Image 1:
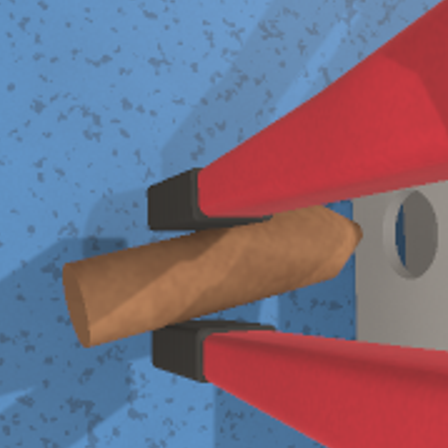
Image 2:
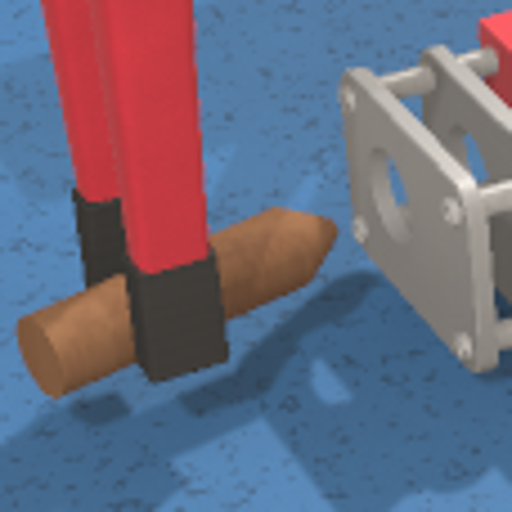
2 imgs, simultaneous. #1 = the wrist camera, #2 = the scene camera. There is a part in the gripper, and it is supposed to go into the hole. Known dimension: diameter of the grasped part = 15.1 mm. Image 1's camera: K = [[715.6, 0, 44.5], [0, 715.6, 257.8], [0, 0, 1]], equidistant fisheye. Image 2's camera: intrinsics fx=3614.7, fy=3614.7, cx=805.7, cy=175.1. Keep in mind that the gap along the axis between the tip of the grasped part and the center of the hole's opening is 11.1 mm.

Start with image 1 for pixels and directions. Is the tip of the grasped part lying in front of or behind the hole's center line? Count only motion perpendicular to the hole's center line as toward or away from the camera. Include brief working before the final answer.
Image 1: leading end at (357, 231), hole at (409, 234)
Image 2: leading end at (332, 227), hole at (389, 196)
Let g be the gap along the axis, d the offset away from image 1's camera, and s the offset downward in image 1
s ≈ -0.6 mm
In image 1 it looks 10.8 mm out along the axis: 0.76 g + 0.65 d = 10.8
In image 2 it looks 2.6 mm across the axis (down is positive): 0.81 d + 0.58 s = 2.6
Solving: g = 11.1 mm, d = 3.6 mm
=> Behind
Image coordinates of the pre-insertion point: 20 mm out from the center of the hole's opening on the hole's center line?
(330, 234)
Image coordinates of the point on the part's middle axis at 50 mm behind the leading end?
(128, 292)
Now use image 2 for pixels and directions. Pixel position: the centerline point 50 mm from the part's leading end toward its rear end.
(89, 335)
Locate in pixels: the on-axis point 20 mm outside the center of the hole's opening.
(285, 226)
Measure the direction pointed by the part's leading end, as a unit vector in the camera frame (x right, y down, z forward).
[0.75, -0.36, 0.55]
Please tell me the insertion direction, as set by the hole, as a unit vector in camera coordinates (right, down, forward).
[0.87, -0.26, 0.41]
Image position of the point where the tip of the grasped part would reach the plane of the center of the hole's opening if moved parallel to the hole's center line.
(389, 211)
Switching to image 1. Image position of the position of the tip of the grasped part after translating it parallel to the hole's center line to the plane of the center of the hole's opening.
(398, 231)
